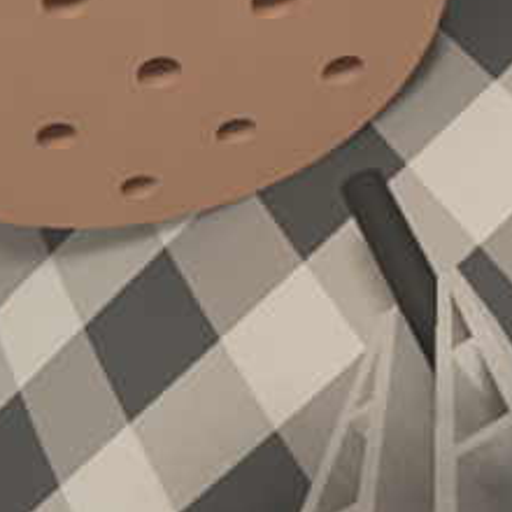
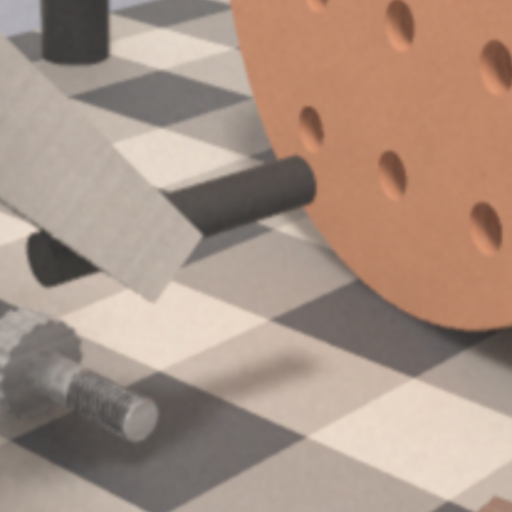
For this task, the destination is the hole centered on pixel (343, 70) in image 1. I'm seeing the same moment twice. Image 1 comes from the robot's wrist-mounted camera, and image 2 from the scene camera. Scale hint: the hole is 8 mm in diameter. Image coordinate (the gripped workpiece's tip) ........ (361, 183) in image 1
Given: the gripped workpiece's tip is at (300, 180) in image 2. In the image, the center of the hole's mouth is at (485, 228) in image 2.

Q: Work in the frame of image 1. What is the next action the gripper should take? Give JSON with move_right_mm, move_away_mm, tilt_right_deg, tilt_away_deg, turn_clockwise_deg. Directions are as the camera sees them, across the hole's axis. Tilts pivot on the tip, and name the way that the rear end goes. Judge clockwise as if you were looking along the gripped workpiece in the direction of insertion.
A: {"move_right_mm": 3.1, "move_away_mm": 13.2, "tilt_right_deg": -8, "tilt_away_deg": 0, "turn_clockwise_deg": 0}
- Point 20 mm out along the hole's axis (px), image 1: (372, 156)
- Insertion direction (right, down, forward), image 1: [-0.30, -0.75, 0.59]
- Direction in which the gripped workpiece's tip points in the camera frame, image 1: [-0.42, -0.70, 0.57]
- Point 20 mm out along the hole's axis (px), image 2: (370, 253)
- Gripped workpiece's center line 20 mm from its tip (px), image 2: (175, 218)
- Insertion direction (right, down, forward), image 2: [0.85, -0.15, 0.50]
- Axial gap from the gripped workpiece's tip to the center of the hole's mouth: 33 mm
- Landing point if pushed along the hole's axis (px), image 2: (496, 143)
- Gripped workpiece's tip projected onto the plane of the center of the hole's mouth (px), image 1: (312, 31)

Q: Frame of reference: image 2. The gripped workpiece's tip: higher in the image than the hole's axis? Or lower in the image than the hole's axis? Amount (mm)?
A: 12 mm higher

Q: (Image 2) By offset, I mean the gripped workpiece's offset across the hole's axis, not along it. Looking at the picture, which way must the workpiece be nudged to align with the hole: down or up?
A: Down
